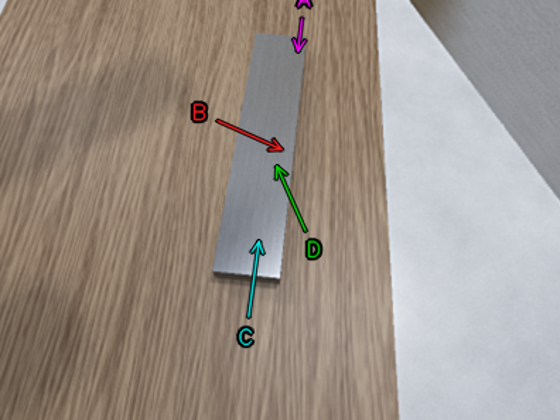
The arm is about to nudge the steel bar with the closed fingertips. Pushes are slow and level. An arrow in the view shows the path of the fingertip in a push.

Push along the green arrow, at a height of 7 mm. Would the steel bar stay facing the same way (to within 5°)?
No
